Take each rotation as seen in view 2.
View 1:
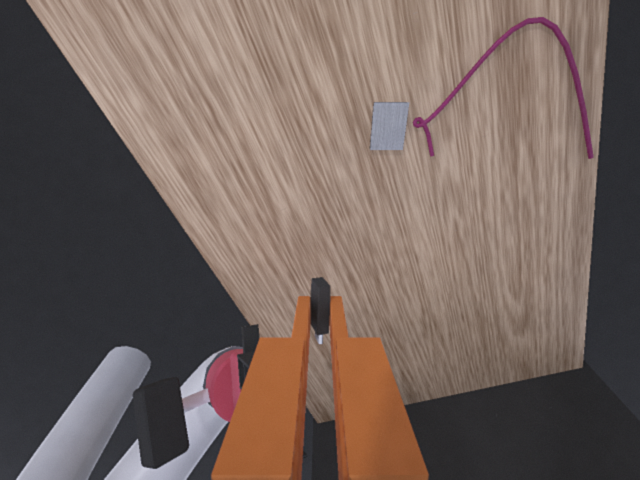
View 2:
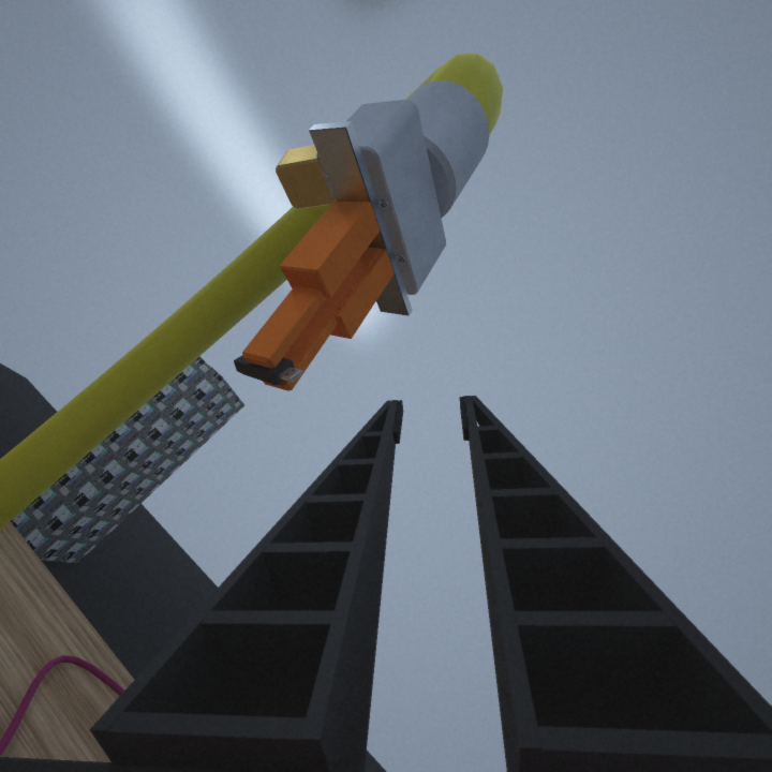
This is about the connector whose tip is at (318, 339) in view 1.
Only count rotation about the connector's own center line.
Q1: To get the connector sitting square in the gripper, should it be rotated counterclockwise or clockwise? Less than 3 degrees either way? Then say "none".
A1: Counterclockwise
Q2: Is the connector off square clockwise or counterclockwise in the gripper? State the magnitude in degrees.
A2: Clockwise, 20.2 degrees
